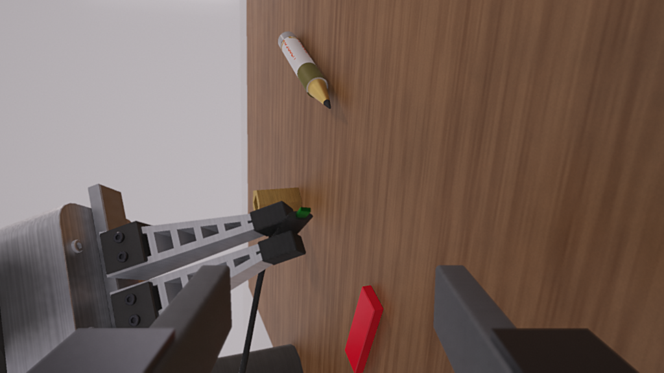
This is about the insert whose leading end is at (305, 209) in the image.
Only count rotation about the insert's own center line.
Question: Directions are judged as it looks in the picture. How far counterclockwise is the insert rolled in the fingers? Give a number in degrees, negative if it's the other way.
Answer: -16

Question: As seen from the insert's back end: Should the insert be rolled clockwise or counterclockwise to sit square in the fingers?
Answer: clockwise
